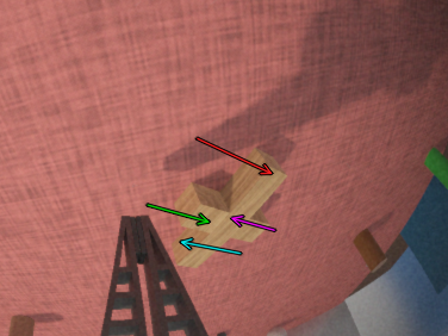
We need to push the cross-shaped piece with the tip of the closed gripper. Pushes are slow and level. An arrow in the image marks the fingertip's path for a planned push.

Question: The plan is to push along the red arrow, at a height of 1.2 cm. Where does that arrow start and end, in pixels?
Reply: From (197, 138) to (271, 173)

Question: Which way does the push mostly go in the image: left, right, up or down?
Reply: right

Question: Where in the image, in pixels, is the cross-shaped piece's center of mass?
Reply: (225, 215)

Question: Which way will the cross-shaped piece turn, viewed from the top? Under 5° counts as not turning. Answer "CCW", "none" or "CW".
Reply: CW
